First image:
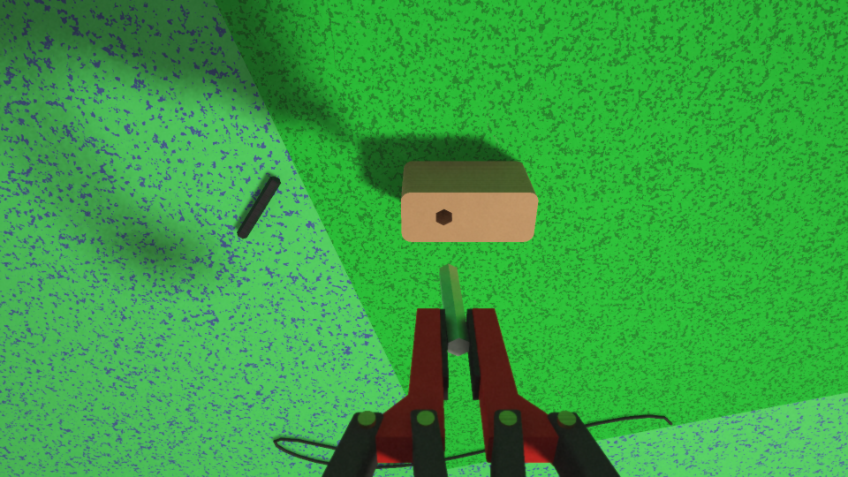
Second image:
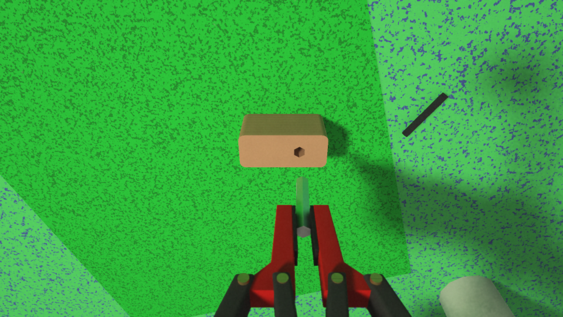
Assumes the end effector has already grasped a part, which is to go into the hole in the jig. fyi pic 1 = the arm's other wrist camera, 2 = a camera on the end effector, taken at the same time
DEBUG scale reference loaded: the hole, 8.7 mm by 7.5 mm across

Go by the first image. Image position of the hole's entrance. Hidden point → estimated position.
(443, 217)
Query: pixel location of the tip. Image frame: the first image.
(447, 271)
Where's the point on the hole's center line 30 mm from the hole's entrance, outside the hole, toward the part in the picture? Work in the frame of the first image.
(446, 252)
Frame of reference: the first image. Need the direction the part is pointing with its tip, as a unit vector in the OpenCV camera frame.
[-0.04, -0.52, 0.86]
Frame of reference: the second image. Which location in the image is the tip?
(302, 181)
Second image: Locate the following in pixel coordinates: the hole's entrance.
(299, 152)
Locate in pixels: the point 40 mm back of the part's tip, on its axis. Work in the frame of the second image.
(303, 228)
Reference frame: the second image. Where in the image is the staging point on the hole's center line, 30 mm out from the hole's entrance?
(301, 176)
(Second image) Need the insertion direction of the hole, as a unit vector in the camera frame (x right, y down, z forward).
[0.00, -0.52, 0.86]
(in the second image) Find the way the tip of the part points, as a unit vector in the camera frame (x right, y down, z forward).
[0.04, -0.52, 0.85]
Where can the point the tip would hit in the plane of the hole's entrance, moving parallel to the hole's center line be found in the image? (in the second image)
(299, 148)
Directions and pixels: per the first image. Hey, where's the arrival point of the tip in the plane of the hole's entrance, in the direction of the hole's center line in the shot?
(444, 222)
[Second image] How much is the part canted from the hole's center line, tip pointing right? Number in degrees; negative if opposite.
2
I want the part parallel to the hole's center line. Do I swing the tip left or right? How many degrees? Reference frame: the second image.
left, 2 degrees
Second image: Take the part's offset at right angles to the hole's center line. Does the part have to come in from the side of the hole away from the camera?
No
